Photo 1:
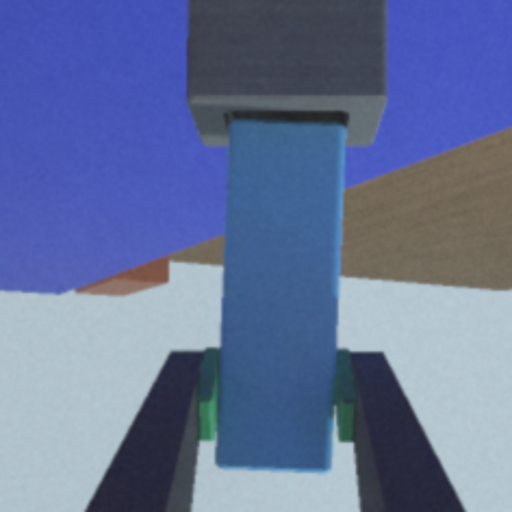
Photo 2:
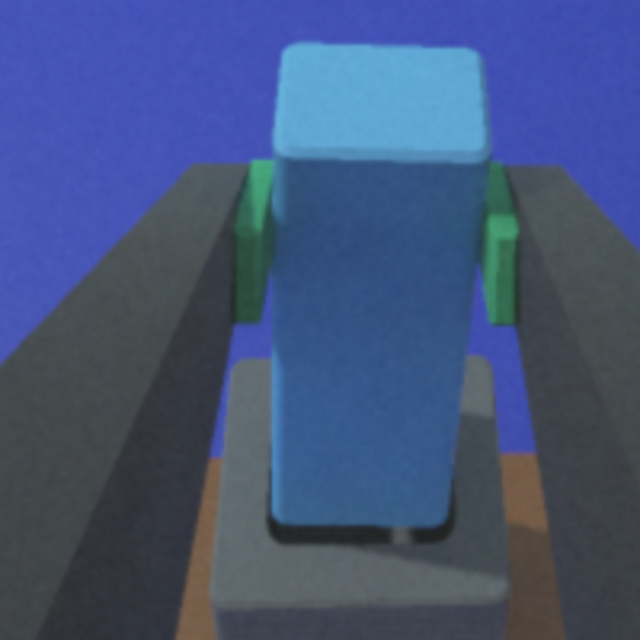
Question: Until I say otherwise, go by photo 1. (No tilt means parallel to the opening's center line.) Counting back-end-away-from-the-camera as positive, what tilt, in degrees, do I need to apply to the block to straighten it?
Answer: -4 degrees

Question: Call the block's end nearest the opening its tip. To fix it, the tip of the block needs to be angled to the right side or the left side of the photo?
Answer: It needs to be angled to the left side.

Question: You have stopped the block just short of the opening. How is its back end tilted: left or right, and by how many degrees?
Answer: Left, 2°
